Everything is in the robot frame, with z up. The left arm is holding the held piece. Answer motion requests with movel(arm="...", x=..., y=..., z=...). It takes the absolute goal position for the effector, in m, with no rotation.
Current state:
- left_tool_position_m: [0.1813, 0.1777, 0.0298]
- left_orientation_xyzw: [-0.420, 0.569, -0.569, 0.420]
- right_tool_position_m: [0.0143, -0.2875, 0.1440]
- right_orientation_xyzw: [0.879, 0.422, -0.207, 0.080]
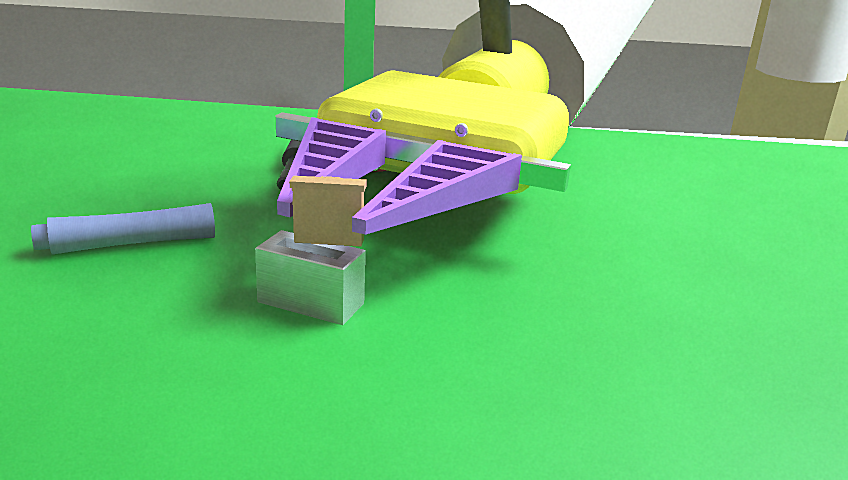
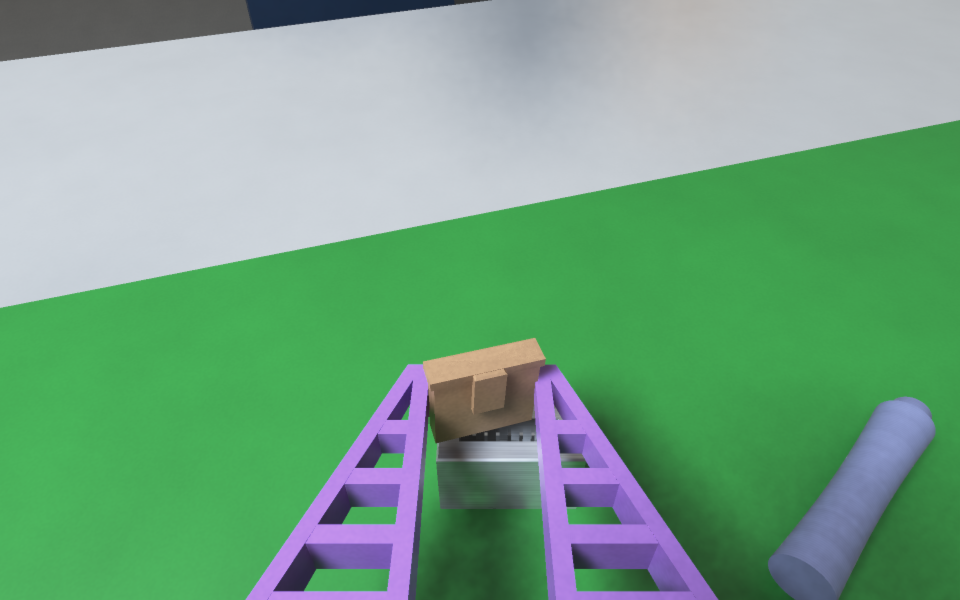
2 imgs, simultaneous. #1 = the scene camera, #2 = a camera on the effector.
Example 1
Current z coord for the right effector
0.1440 m
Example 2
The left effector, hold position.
movel(arm="left", x=0.1813, y=0.1777, z=0.0298)
